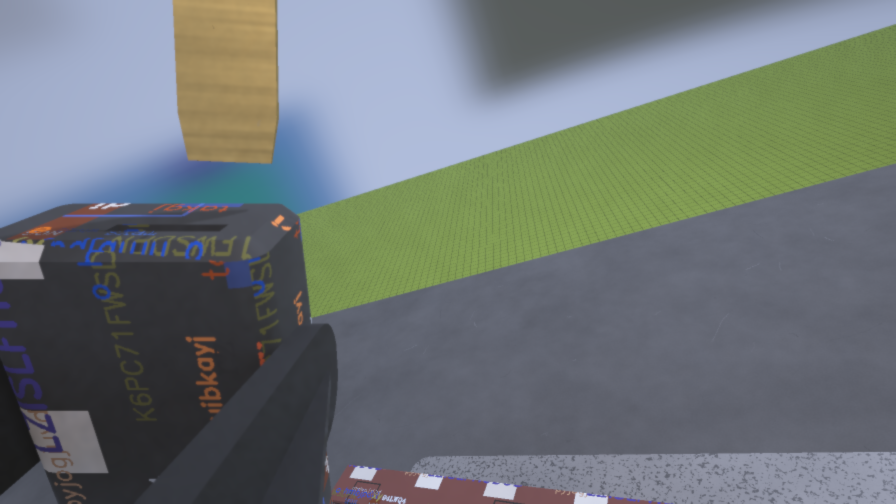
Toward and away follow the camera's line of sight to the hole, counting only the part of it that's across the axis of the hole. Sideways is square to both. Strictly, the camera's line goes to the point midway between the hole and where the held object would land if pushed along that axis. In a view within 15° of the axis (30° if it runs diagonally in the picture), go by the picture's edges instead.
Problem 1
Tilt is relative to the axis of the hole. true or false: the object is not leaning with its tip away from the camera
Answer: true

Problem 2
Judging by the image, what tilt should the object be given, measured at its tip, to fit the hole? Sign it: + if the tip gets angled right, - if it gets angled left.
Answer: 8°

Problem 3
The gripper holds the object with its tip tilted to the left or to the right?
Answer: The tip is tilted to the left.

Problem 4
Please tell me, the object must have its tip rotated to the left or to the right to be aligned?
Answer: To the right.

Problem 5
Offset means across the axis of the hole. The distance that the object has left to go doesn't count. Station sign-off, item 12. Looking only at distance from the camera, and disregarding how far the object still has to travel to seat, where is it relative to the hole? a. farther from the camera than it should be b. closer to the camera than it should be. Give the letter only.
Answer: a

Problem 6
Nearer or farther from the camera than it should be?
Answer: farther

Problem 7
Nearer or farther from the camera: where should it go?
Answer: nearer

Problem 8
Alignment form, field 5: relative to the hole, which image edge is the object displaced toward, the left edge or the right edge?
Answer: Right edge
